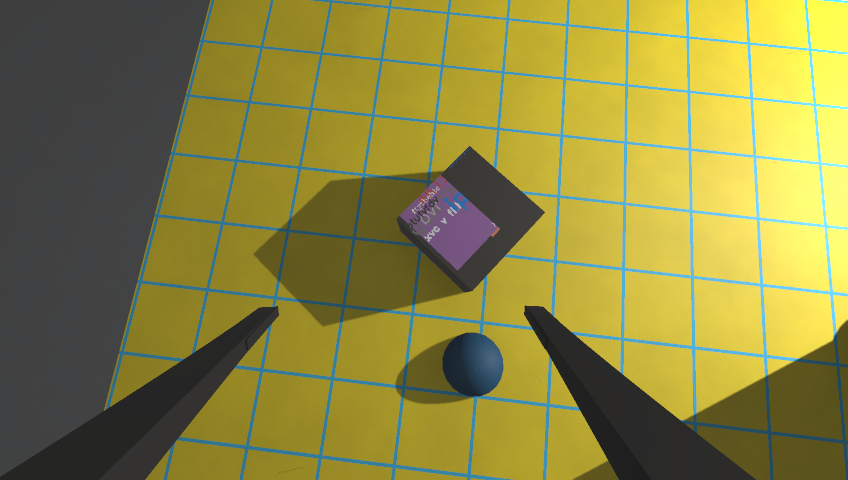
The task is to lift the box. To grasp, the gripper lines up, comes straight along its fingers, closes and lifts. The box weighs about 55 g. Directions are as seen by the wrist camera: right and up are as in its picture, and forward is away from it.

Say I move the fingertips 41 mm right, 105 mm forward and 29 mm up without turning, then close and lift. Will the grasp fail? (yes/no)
yes

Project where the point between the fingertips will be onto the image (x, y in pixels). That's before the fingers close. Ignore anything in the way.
(465, 243)

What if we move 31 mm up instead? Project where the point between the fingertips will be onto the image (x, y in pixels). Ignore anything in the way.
(402, 239)

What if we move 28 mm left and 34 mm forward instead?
(354, 297)

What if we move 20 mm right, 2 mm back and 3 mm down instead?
(446, 317)

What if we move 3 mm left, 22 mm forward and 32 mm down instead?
(398, 364)
